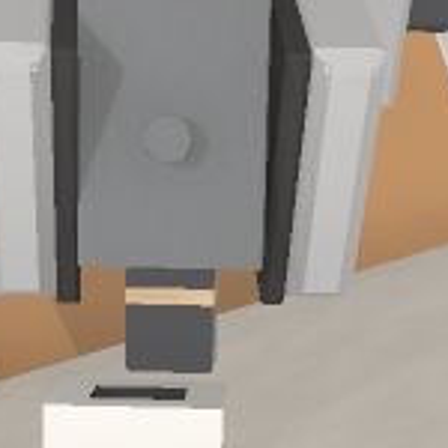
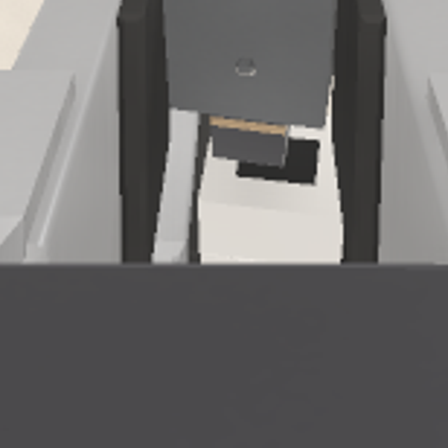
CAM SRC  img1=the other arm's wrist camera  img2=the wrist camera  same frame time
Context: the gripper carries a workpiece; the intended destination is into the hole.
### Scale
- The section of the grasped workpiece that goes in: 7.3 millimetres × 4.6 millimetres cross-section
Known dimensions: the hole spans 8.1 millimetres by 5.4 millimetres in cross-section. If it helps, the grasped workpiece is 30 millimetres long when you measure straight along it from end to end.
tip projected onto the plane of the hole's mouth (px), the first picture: (171, 393)
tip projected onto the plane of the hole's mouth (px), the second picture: (251, 156)
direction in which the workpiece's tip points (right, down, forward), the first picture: [-0.01, 0.97, 0.25]

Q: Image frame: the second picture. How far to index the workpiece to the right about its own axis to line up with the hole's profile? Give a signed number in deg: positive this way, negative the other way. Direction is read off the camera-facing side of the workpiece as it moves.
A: 2
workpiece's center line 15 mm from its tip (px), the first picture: (174, 188)
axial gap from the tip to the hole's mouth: 2 mm
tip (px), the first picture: (171, 368)
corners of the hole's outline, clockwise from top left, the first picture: (96, 385), (188, 388), (184, 400), (87, 397)
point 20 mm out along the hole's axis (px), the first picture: (140, 152)
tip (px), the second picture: (251, 143)
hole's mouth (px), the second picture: (278, 158)
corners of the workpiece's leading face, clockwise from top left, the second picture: (220, 120), (290, 130), (283, 168), (212, 158)

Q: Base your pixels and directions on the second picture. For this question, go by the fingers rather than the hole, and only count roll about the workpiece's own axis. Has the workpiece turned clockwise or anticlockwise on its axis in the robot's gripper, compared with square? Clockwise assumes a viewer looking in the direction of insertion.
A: clockwise
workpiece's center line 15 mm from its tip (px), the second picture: (251, 50)
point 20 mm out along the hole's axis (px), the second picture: (282, 31)
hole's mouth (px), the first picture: (139, 392)

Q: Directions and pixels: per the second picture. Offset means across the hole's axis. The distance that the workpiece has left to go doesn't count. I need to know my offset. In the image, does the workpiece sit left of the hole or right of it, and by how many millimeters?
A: Left of it, 3 mm

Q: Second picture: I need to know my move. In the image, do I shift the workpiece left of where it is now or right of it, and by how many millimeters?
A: Right of it, 3 mm

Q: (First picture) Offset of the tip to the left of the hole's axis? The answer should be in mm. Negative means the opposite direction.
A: -3

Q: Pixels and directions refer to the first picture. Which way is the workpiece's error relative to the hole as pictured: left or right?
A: Right
